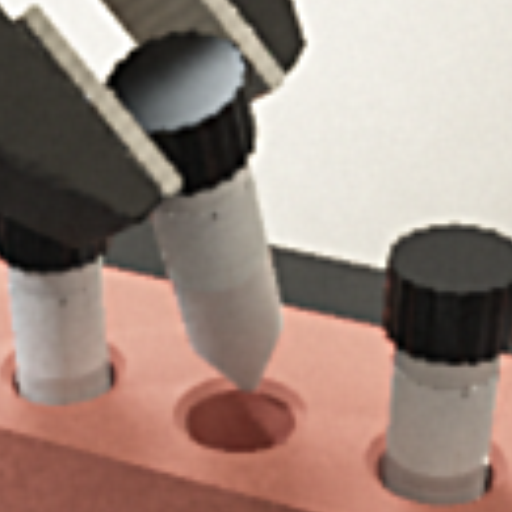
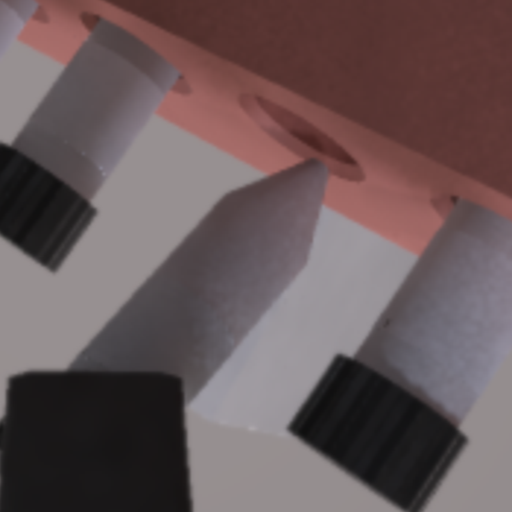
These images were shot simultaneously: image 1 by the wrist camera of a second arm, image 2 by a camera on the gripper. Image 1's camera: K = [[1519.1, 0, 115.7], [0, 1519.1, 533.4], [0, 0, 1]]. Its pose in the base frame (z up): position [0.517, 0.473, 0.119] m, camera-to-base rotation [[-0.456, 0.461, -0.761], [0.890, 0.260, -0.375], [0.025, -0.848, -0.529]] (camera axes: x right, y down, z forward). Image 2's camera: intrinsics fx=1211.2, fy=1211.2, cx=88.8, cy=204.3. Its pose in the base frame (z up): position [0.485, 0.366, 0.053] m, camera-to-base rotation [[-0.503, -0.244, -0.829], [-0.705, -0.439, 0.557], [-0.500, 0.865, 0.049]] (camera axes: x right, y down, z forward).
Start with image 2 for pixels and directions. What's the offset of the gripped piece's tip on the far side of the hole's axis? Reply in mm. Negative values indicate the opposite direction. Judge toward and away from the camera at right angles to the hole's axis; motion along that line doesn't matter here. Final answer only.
+3.9
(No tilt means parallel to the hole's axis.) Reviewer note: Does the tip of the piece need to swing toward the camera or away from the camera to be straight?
The tip needs to swing 17.8° toward the camera.
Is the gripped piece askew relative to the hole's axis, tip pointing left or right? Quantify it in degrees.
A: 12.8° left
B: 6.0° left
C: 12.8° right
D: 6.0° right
D
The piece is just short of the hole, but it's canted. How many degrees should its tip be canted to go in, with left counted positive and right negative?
+6.0°
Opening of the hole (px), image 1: (240, 412)
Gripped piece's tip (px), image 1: (249, 383)
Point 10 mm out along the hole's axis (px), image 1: (240, 334)
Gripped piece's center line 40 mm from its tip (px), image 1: (178, 104)
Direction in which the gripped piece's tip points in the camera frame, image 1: [0.23, 0.55, 0.81]
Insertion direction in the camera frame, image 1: [0.05, 0.76, 0.64]
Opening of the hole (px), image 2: (300, 138)
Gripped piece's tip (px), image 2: (318, 167)
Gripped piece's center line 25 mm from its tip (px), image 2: (161, 347)
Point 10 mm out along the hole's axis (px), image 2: (242, 223)
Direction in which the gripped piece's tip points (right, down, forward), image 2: [0.65, -0.67, 0.37]
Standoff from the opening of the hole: 0.6 mm
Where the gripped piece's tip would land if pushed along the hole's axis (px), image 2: (322, 163)
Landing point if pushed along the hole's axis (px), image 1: (249, 387)
